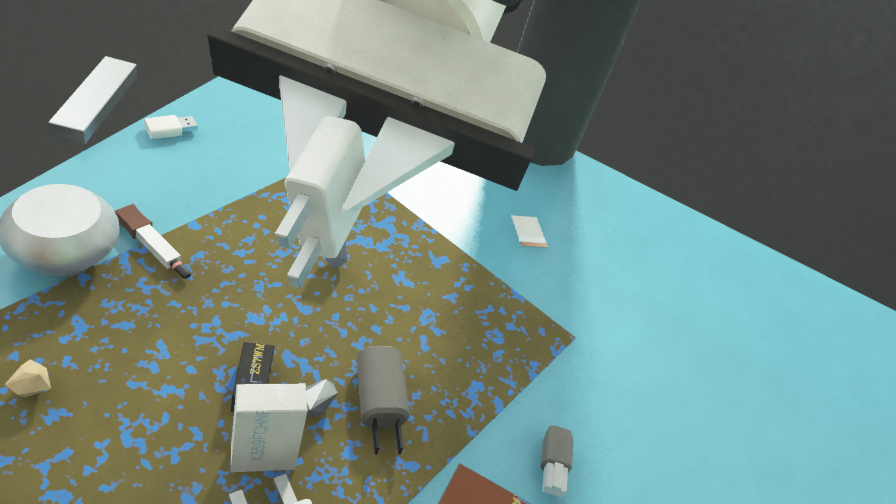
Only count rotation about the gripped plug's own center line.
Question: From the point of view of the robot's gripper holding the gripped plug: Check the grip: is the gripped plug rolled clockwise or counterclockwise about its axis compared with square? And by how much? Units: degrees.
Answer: Clockwise, 12°
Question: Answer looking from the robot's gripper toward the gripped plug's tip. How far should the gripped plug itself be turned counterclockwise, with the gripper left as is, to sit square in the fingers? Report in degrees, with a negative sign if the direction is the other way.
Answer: +12
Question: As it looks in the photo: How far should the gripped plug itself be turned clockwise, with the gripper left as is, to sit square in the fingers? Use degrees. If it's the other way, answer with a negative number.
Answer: +12
